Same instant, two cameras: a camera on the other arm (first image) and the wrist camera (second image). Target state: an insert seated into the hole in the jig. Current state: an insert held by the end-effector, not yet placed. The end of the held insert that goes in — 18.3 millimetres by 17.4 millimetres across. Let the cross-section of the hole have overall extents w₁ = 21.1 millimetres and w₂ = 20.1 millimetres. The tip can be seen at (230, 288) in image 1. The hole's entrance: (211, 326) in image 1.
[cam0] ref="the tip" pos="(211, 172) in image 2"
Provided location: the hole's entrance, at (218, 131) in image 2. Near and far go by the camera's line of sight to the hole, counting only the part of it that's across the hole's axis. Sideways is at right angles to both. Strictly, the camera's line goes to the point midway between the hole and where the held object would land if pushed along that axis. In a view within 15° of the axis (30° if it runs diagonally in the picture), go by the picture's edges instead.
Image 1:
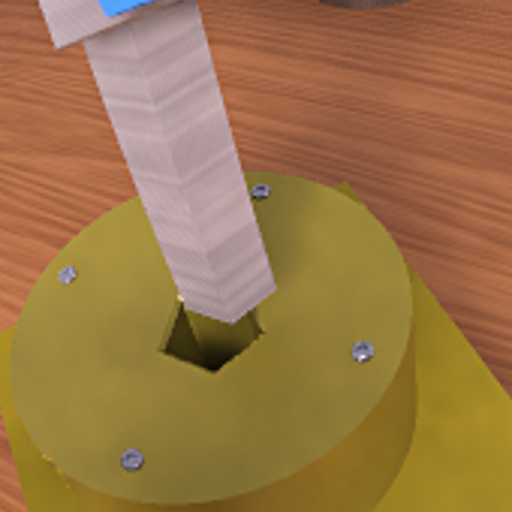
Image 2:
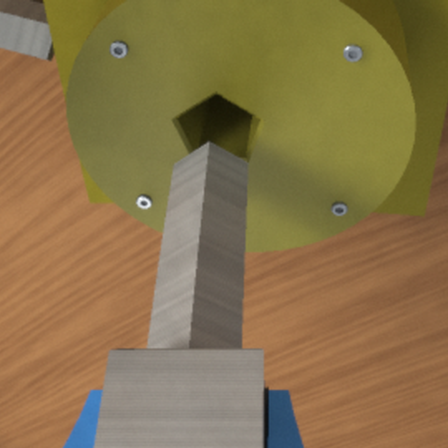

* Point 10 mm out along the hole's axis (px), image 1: (200, 294)
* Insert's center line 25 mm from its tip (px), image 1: (196, 191)
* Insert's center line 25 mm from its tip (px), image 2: (205, 241)
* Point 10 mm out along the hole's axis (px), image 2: (213, 155)
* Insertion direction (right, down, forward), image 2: [0.07, -0.84, 0.54]
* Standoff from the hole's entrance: 9.2 mm
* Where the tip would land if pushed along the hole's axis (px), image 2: (216, 150)
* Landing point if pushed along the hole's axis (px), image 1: (239, 317)

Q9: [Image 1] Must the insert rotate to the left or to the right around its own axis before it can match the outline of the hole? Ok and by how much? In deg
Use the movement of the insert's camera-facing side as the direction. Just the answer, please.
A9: 0°

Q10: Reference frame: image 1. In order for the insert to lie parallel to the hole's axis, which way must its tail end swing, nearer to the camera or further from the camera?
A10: Nearer

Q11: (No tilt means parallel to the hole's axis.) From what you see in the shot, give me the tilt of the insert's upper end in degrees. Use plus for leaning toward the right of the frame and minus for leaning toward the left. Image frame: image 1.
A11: -2°

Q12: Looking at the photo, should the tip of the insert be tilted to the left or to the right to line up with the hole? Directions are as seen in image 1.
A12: To the left.

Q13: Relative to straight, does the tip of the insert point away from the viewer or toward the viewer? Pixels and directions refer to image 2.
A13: away

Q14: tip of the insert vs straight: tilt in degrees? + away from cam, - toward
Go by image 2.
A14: +2°
